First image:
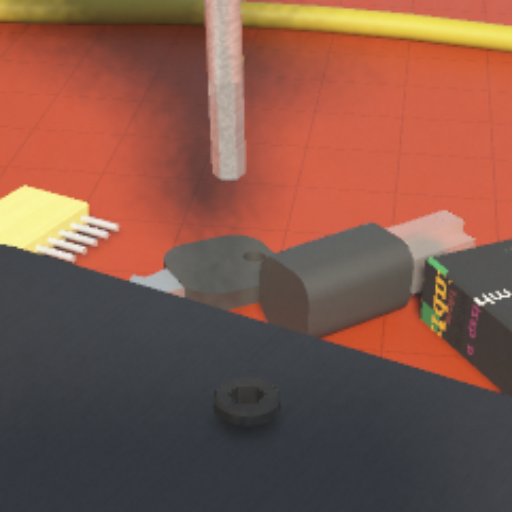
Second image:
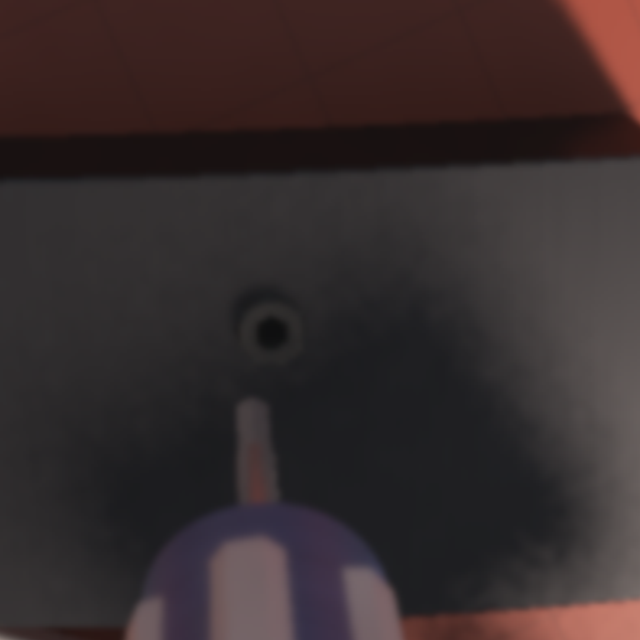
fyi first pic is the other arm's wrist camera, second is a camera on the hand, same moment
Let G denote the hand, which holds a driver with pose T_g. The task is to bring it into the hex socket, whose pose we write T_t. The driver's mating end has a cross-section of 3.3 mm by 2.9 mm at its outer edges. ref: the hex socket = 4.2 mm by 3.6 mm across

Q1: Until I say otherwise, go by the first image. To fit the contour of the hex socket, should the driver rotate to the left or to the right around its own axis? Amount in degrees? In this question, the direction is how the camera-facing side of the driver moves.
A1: 0°
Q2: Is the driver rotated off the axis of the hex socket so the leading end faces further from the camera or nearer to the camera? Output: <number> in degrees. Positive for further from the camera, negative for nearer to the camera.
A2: 5
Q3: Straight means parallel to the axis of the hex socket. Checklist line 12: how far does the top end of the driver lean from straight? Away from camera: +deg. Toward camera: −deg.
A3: -5°
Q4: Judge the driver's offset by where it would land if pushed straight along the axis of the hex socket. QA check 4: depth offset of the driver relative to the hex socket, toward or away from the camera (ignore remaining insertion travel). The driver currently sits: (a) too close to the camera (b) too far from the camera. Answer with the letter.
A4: b
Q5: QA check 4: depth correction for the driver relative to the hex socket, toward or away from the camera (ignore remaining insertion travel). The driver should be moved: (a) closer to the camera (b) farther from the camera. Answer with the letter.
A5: a
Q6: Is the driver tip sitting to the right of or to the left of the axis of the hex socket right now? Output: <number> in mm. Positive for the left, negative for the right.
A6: 1.8
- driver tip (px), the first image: x=229, y=174
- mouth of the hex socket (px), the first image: x=247, y=394
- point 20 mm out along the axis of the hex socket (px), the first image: x=247, y=230
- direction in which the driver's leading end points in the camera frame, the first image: [0.00, 0.71, 0.70]
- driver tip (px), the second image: x=252, y=412
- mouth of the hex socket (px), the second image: x=271, y=333
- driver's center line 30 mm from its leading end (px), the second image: x=262, y=570
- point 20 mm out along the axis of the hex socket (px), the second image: x=273, y=392
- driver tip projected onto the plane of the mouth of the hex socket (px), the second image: x=252, y=334
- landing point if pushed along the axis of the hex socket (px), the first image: x=231, y=389
